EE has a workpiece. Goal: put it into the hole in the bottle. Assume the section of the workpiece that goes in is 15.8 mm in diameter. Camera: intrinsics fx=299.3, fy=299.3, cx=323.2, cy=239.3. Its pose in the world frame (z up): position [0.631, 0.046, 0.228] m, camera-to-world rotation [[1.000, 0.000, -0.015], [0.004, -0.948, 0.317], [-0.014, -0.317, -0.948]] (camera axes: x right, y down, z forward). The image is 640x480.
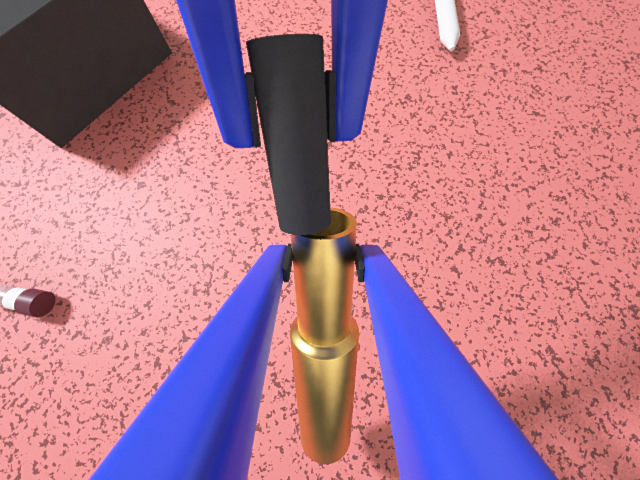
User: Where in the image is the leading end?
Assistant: (305, 223)

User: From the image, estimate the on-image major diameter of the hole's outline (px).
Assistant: 54 px

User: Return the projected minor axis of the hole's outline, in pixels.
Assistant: 26 px

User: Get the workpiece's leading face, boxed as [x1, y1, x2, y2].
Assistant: [279, 213, 330, 235]

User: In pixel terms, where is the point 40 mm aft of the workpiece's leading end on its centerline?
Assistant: (287, 61)

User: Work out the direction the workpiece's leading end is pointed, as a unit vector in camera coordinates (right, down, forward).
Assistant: [0.07, 0.88, 0.47]

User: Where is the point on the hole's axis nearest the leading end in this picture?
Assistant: (323, 214)

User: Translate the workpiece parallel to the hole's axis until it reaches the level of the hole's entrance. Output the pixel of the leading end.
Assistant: (305, 230)

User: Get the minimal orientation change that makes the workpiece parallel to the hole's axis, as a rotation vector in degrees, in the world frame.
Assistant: [5, 3, -2]

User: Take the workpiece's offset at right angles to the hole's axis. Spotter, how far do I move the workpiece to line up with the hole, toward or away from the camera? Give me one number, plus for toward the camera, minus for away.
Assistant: -5 mm

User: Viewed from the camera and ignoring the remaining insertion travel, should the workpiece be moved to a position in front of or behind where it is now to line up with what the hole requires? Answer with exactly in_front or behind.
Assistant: behind

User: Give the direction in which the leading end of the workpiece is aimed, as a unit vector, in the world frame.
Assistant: [0.06, -0.69, -0.72]

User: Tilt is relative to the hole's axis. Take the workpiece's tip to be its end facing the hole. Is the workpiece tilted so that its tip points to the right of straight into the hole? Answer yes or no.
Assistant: yes

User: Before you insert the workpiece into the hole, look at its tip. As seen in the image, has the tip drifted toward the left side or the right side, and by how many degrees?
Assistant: The right side, 3 degrees

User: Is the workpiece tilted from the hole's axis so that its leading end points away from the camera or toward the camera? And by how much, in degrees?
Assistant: Toward, 5 deg

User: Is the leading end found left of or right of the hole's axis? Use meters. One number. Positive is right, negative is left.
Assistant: -0.005

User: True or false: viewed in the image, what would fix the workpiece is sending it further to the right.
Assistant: True
